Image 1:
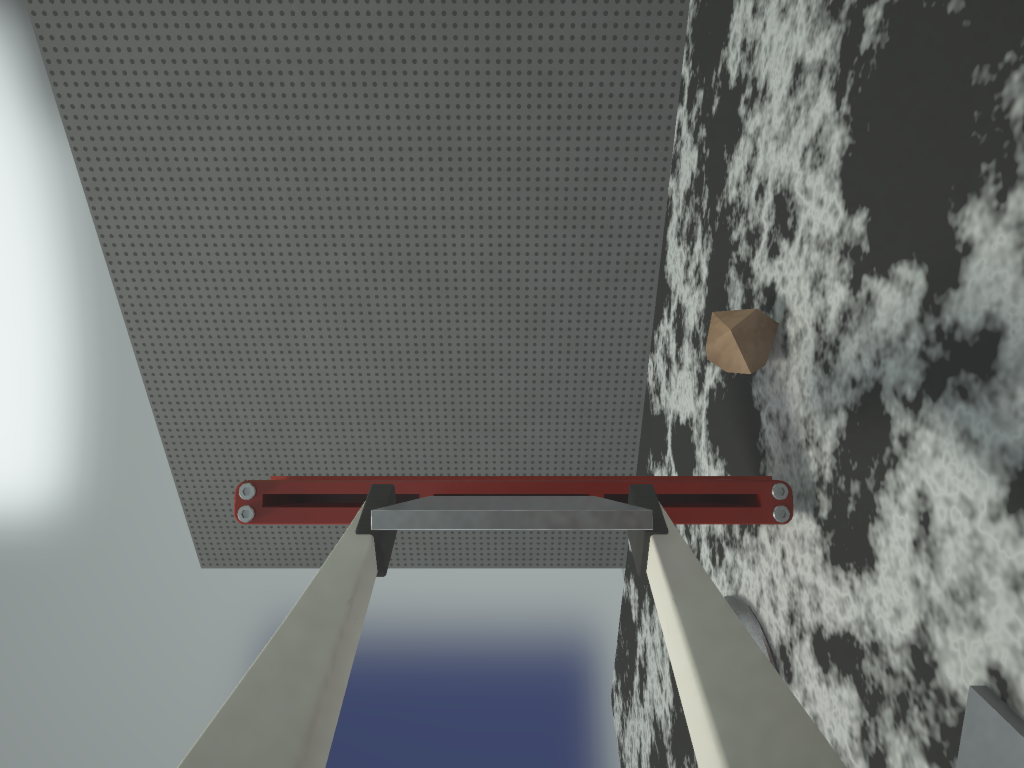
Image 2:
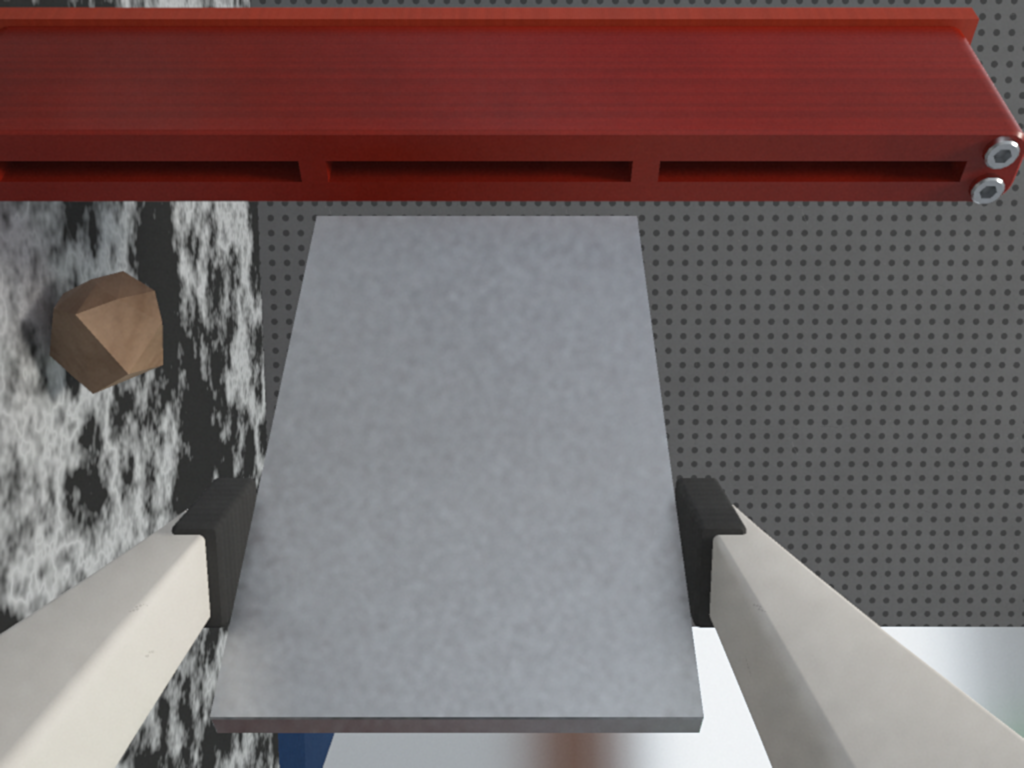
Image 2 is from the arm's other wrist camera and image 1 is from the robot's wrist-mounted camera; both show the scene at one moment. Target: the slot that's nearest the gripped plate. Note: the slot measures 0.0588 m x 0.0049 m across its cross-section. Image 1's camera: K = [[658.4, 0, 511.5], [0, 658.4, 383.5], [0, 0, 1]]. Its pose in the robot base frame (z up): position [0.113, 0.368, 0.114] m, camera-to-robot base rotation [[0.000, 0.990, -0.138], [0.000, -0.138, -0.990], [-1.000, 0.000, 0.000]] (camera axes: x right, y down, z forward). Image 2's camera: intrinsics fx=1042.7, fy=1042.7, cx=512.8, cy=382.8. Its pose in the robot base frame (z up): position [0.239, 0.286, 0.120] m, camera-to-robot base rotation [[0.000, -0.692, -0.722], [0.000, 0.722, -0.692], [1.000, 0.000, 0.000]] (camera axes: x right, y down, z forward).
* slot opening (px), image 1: [511, 500]
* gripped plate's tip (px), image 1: [512, 501]
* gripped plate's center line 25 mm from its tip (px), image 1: [512, 504]
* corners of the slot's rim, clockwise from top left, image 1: [433, 494], [590, 494], [590, 507], [433, 507]
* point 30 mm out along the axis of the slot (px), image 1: [511, 504]
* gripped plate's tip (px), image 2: [477, 224]
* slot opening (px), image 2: [479, 171]
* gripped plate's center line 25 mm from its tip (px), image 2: [473, 317]
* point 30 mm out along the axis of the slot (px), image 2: [475, 272]
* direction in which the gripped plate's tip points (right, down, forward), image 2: [0.00, -0.72, 0.69]
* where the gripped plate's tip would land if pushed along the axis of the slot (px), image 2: [479, 172]
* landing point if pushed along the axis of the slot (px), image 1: [512, 500]
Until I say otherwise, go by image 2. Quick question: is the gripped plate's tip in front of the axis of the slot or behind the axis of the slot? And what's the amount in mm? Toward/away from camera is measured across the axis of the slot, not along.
0.2 mm behind
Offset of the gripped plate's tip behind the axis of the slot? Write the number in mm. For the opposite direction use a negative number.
0.2
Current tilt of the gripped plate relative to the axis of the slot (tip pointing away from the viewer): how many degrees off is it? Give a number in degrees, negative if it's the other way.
0
